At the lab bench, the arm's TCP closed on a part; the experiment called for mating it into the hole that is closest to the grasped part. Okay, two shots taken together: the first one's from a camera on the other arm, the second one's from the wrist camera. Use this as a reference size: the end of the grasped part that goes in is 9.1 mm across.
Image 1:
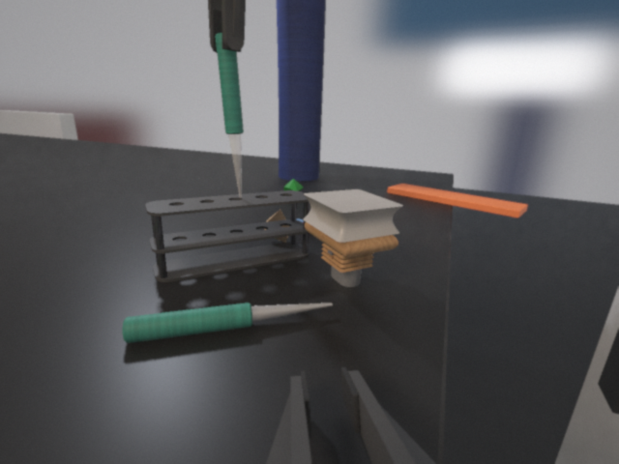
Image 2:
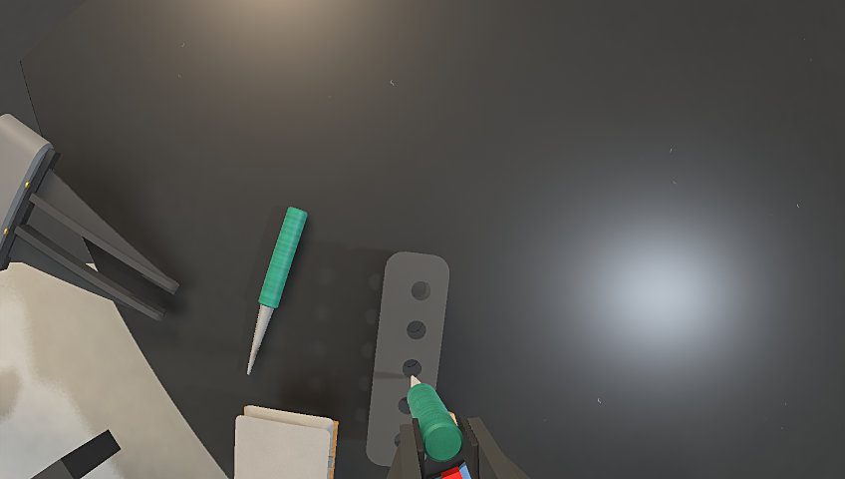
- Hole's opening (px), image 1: (235, 199)
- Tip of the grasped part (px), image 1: (240, 197)
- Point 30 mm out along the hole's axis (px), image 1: (233, 160)
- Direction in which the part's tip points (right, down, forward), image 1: [0.03, 0.94, 0.34]
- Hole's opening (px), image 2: (411, 368)
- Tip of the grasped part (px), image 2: (412, 377)
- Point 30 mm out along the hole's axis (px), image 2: (415, 382)
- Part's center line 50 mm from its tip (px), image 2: (422, 397)
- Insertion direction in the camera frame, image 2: [-0.09, 0.05, 1.00]
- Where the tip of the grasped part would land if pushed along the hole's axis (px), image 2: (412, 376)
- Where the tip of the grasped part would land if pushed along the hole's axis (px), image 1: (240, 198)
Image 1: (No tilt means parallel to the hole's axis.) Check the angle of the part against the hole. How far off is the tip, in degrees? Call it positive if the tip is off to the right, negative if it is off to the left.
+4°
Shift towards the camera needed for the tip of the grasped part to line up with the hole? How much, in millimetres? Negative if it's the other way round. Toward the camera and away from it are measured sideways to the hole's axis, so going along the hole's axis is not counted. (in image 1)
2.1
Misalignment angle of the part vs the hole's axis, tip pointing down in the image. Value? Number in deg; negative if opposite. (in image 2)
3
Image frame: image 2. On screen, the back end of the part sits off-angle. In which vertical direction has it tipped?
Up
